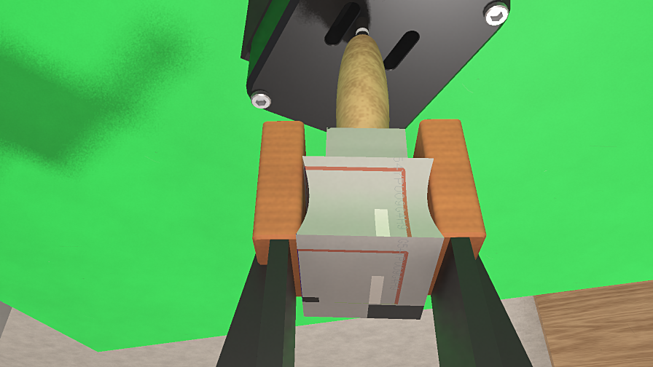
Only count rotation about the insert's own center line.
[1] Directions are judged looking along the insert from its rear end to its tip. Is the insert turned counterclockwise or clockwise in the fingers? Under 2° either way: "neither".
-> neither
